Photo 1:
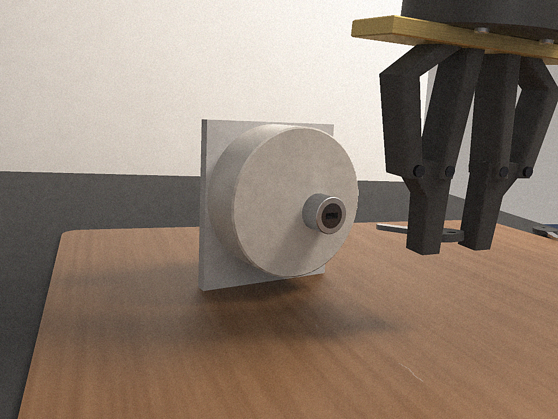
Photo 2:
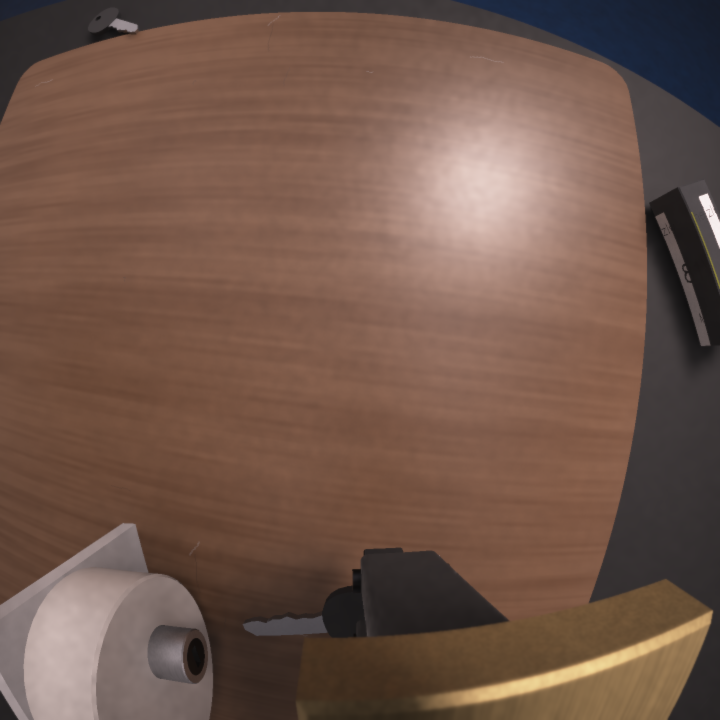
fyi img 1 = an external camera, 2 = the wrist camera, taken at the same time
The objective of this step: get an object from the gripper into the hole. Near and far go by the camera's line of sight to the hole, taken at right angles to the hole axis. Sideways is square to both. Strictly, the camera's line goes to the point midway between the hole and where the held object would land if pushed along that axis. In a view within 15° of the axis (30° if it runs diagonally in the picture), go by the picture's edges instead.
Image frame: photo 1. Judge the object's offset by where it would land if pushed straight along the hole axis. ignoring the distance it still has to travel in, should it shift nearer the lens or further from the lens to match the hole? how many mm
nearer the lens, 13.4 mm
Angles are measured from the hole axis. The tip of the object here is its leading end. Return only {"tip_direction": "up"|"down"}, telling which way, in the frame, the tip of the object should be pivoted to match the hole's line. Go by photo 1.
{"tip_direction": "up"}
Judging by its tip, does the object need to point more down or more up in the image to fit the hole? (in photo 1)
up
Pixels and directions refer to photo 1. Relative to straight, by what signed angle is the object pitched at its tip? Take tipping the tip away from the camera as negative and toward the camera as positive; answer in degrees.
+5.4°
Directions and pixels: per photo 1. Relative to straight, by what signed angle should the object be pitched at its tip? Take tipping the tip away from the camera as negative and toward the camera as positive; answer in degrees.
-5.4°
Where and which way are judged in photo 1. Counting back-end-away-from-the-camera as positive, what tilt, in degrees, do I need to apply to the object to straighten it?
-5.4 degrees
